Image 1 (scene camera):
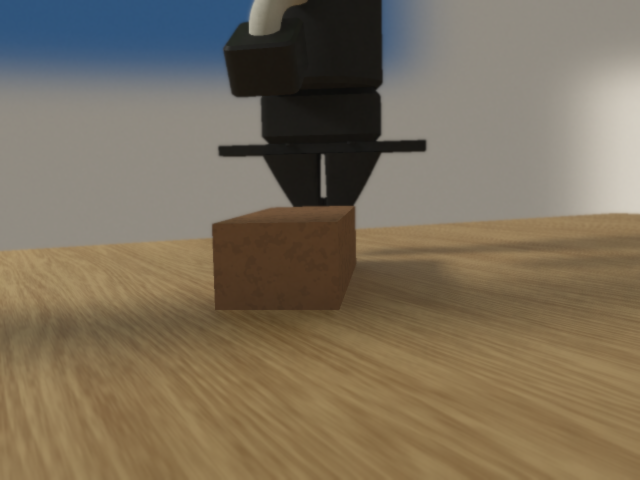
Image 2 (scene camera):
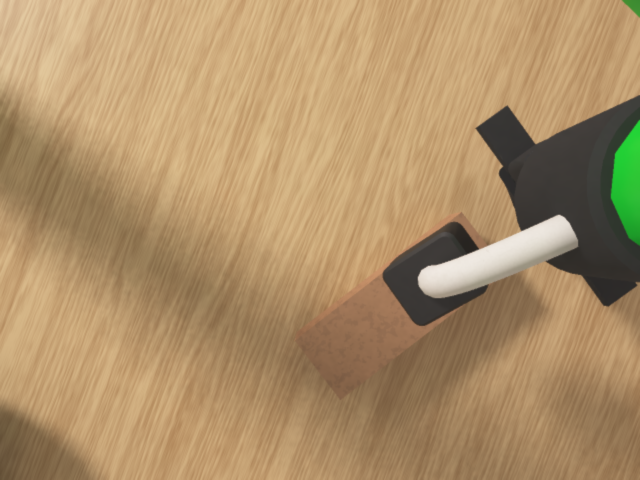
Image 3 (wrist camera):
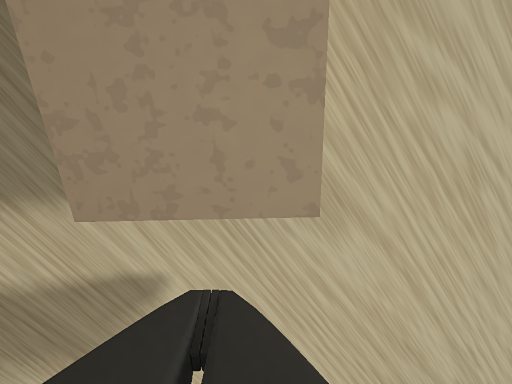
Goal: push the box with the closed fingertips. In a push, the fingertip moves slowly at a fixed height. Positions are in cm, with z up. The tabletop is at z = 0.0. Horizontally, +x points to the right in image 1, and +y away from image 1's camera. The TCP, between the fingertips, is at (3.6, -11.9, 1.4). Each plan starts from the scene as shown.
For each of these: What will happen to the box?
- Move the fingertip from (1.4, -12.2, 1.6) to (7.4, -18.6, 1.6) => It slides, and turns clockwise by about 30° (seen from above).
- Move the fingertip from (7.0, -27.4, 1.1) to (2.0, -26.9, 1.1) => It slides, and turns clockwise by about 25° (seen from above).
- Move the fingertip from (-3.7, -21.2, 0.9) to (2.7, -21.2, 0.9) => It slides along with almost no turn.
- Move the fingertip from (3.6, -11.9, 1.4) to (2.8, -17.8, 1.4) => It slides along with almost no turn.
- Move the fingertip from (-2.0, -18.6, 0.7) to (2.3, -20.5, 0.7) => It slides, and turns clockwise by about 25° (seen from above).
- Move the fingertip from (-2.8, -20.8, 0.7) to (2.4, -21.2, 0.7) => It slides along with almost no turn.
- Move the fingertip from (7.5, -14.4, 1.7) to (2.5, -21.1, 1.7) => It slides, and turns counterclockwise by about 30° (seen from above).
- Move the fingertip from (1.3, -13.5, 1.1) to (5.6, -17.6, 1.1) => It slides, and turns clockwise by about 20° (seen from above).
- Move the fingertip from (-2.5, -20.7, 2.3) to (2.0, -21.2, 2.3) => It slides along with almost no turn.
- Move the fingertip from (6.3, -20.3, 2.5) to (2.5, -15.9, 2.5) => It slides, and turns counterclockwise by about 25° (seen from above).
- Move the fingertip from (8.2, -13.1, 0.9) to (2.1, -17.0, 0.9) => It slides, and turns counterclockwise by about 20° (seen from above).
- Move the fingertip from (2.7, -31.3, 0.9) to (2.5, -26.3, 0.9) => It slides along with almost no turn.
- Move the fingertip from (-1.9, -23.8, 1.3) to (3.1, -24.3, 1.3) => It slides, and turns counterclockwise by about 40° (seen from above).
